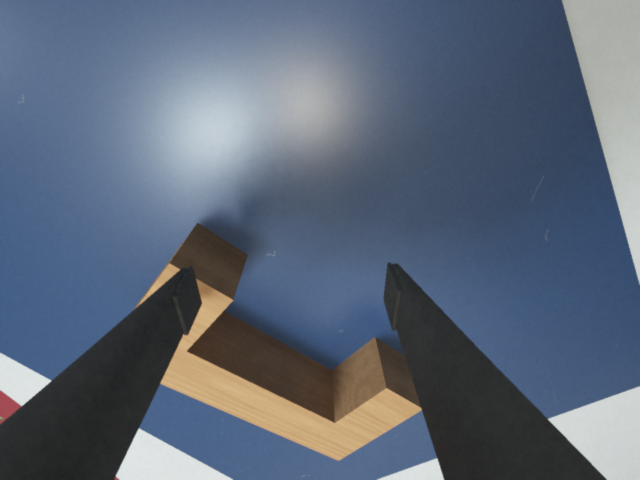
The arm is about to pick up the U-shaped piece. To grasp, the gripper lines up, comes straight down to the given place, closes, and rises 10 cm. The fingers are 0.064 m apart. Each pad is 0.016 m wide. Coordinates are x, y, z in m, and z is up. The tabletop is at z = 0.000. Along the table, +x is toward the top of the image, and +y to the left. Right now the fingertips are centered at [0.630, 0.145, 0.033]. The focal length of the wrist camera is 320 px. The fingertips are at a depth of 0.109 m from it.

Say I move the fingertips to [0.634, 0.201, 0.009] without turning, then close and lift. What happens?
A finger catches its edge, and pushes it aside.

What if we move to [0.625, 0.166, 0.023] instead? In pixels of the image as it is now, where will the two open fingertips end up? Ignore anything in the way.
[152, 279] and [323, 276]

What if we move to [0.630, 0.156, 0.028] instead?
[169, 278] and [350, 274]
